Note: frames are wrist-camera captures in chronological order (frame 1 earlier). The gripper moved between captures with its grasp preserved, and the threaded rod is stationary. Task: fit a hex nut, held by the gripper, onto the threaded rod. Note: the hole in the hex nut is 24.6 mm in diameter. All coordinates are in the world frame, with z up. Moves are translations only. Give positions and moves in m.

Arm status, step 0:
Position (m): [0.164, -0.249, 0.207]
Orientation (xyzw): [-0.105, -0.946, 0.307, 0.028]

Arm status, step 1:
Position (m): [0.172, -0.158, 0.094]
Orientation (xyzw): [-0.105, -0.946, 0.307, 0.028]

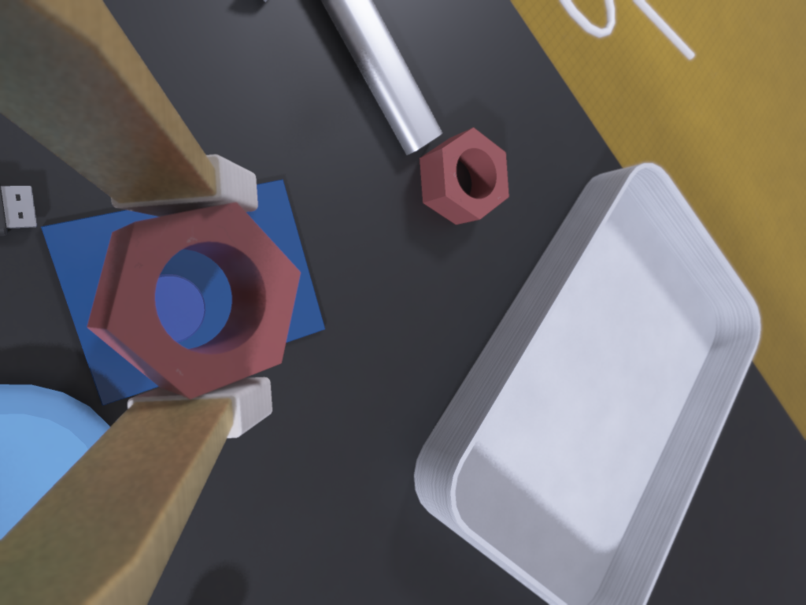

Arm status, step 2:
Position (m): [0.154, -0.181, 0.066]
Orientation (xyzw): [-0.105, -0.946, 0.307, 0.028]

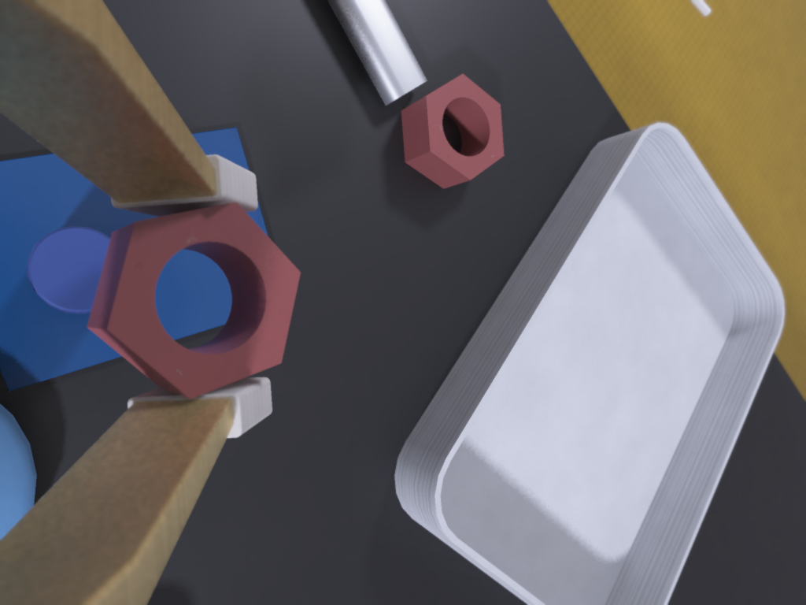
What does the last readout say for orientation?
[-0.105, -0.946, 0.307, 0.028]

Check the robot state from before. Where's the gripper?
[0.154, -0.181, 0.066]

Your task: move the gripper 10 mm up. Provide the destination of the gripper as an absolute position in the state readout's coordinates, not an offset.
[0.154, -0.181, 0.076]

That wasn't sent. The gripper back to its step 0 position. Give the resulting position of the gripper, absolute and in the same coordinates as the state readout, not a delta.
[0.164, -0.249, 0.207]
